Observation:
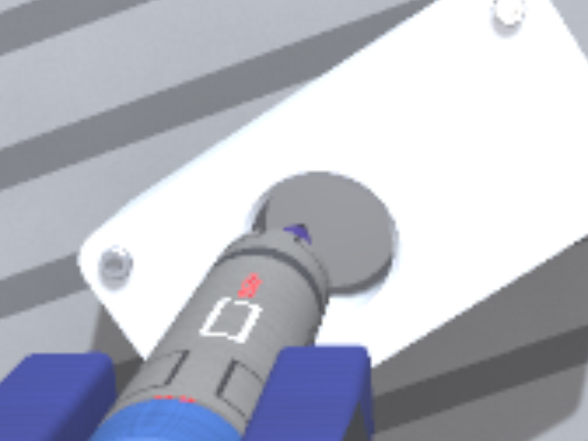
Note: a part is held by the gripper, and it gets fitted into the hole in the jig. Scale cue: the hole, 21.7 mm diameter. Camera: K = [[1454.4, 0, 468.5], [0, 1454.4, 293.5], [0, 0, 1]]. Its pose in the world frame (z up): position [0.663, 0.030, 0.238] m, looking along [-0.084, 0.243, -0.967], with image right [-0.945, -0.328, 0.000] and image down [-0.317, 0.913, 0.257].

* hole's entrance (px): (320, 250)
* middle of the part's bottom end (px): (301, 228)
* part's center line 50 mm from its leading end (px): (252, 322)
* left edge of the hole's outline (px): (247, 250)
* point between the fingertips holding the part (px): (199, 397)
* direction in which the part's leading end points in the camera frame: [0.00, -0.26, 0.97]

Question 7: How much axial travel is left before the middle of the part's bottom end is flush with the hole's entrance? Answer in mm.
Hard to tell from nearly end-on: probably 0 to 11 mm. A look from the side would settle it.
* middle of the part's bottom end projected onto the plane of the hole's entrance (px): (303, 224)

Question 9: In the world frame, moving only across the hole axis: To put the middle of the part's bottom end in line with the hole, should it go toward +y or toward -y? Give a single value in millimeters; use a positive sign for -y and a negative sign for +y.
-3.0

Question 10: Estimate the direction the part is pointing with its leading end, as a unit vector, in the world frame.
[0.00, 0.00, -1.00]

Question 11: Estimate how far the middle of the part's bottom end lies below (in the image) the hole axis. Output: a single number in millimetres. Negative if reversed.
-4.0

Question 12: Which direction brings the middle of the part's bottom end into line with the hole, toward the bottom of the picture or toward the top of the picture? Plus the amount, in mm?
down, 4.0 mm

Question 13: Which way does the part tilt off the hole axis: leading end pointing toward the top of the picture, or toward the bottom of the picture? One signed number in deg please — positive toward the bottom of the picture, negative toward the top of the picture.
-0.2

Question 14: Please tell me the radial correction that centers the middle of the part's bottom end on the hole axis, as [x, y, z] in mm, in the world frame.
[-3.6, 3.0, 0.0]

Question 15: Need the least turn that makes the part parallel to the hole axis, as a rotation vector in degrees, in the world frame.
[0, 0, 0]
